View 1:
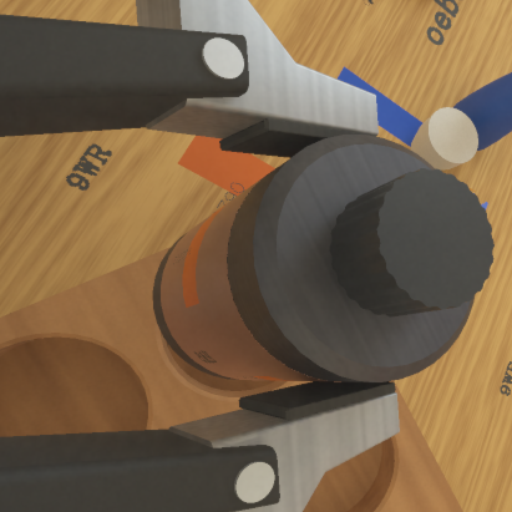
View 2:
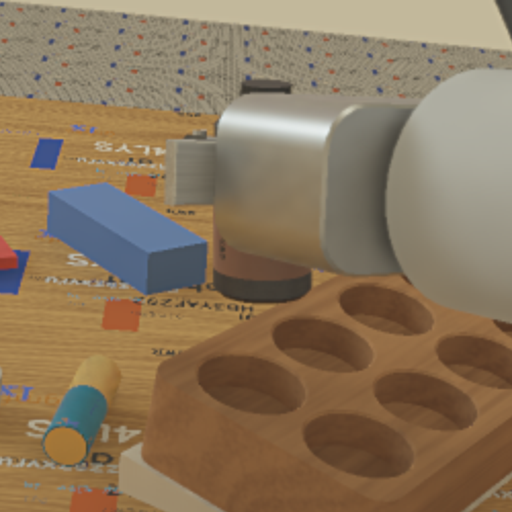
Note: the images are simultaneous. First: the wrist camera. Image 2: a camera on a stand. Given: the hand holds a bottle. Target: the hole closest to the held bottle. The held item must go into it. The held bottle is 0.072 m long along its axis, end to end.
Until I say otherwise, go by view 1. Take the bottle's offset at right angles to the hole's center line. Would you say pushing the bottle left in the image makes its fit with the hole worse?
Yes
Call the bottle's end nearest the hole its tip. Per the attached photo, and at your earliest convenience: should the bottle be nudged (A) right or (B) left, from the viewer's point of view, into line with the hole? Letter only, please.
A
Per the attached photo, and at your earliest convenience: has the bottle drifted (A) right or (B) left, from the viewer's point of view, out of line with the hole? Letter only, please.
B
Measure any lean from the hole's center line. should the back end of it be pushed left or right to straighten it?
left
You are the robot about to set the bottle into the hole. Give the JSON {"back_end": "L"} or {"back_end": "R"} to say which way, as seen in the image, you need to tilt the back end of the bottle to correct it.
{"back_end": "L"}
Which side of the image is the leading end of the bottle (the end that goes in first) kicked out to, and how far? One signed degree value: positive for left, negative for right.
14.6°
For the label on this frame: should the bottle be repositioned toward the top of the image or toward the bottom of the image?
Bottom
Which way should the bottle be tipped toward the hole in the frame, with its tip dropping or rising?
rising
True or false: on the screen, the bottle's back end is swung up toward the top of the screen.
True
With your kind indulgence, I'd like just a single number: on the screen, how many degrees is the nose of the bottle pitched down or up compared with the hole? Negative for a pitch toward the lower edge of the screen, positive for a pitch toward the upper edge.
-4.7°
